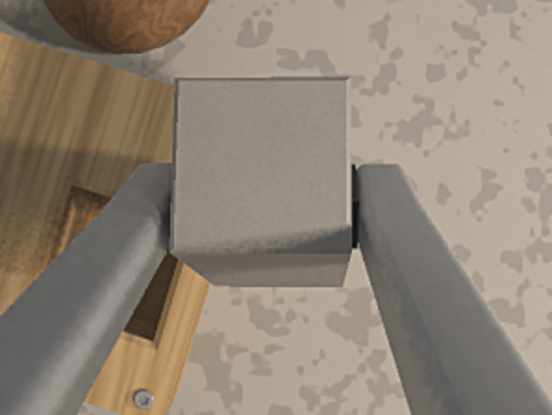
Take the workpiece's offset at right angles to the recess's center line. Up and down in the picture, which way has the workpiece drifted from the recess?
Up
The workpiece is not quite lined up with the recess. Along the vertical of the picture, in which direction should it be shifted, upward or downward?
Downward
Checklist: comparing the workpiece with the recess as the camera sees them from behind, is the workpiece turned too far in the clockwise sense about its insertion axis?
No
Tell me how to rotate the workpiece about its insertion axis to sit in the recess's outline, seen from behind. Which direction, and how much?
Clockwise, 17 degrees
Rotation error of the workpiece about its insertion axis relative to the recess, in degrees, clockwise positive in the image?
-17
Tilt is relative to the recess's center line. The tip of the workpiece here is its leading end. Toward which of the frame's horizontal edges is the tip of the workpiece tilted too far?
Toward the bottom edge
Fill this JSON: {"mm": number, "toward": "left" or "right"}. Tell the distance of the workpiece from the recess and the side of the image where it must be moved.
{"mm": 40.8, "toward": "left"}
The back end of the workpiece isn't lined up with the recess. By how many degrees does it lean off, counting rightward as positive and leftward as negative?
-3°
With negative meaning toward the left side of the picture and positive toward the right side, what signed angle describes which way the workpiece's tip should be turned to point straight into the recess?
-3°
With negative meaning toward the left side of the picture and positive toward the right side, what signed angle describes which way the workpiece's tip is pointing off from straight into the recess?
+3°
